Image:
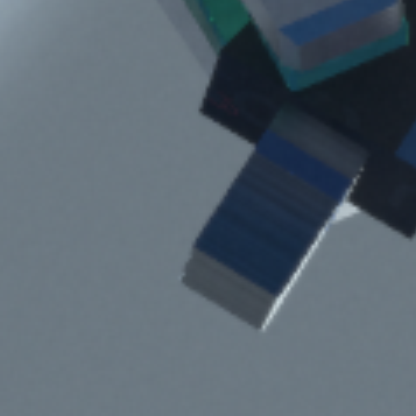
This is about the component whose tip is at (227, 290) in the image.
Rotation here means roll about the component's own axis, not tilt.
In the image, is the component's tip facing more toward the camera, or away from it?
toward
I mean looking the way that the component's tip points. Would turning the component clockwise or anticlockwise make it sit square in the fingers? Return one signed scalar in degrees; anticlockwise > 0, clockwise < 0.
-19
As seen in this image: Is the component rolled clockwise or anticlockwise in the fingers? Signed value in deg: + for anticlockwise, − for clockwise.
-19
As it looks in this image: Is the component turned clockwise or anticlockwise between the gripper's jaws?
clockwise
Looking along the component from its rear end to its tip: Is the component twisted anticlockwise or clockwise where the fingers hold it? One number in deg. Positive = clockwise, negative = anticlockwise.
-19
